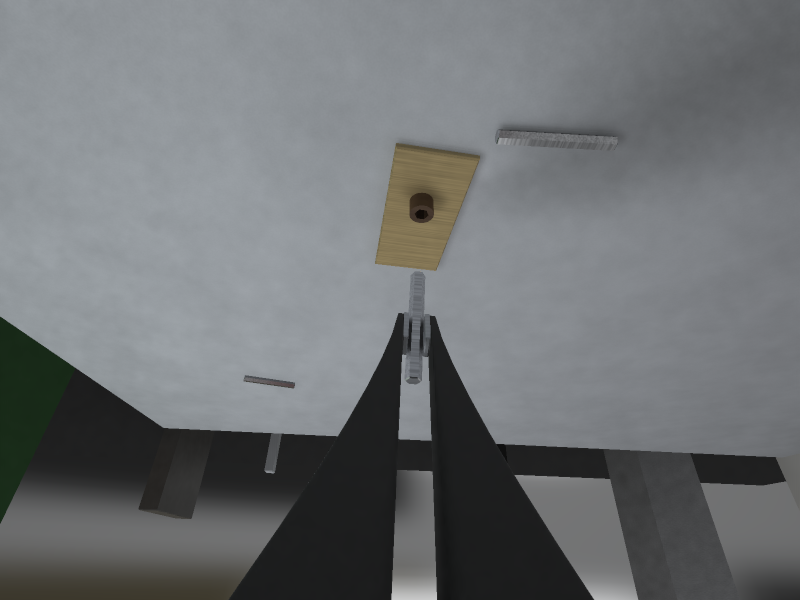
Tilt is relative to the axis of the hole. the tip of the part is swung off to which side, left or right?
right

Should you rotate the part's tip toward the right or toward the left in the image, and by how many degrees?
Toward the left, 2°

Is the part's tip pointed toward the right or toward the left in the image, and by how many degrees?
Toward the right, 2°

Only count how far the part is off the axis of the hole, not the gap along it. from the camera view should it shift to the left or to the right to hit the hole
to the right

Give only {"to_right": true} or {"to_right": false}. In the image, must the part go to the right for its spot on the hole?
{"to_right": true}

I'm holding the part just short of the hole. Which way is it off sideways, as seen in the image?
Left.

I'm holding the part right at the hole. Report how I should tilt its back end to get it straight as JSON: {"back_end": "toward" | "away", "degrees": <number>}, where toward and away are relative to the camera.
{"back_end": "away", "degrees": 4}

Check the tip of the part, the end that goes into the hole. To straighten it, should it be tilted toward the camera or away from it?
Toward the camera
